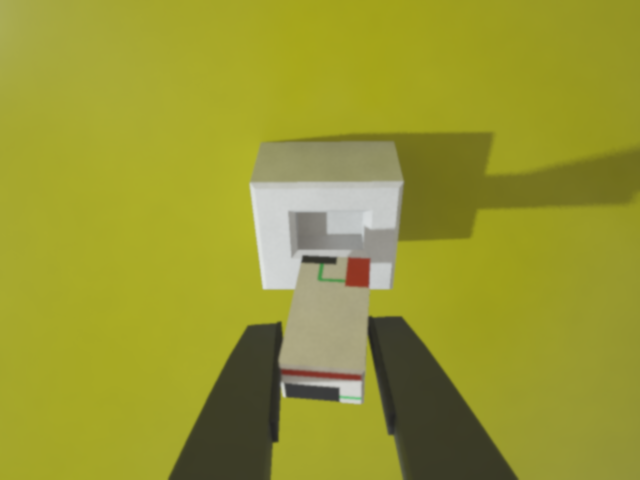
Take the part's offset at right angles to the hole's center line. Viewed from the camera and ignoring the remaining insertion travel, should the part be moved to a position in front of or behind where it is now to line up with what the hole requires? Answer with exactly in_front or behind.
in_front
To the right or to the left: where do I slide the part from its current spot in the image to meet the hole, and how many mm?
To the left, 1.9 mm
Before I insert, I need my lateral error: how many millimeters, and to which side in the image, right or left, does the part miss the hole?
1.9 mm, right
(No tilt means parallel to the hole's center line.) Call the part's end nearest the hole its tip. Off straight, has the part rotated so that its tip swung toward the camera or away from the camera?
Toward the camera
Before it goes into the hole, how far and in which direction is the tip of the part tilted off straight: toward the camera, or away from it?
2° toward the camera
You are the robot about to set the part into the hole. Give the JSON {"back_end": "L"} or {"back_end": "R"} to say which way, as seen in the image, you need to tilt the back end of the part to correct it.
{"back_end": "R"}
